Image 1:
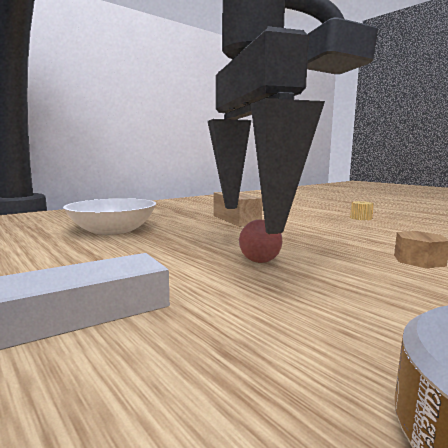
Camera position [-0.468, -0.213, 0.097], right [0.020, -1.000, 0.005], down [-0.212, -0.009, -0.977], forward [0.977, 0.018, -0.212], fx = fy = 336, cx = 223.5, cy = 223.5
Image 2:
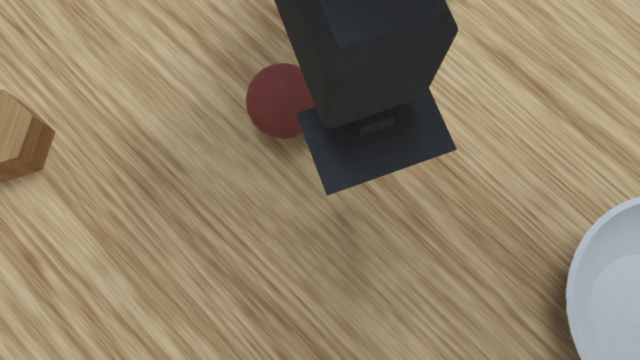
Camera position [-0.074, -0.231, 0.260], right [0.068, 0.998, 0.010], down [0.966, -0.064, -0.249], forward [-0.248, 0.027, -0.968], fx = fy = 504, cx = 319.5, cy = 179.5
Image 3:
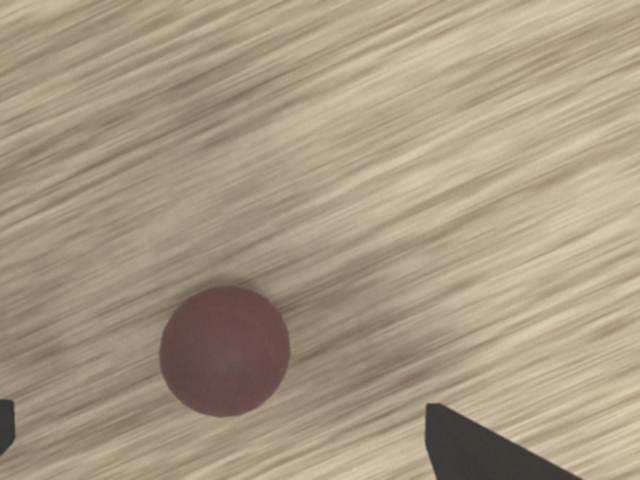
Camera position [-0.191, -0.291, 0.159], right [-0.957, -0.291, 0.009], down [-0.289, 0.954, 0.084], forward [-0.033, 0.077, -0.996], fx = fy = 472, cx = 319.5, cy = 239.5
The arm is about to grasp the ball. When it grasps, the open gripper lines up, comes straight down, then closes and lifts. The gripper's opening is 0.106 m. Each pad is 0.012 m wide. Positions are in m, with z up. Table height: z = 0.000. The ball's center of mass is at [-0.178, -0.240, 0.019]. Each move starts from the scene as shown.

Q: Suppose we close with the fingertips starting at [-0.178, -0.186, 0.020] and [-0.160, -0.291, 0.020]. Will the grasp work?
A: Yes

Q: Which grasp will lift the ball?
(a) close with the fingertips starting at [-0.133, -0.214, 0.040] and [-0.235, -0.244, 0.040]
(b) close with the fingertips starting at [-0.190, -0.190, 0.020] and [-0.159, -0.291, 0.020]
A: (b)

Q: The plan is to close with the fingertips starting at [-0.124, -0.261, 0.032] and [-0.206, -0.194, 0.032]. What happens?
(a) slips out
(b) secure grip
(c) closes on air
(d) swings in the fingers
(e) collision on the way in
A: a
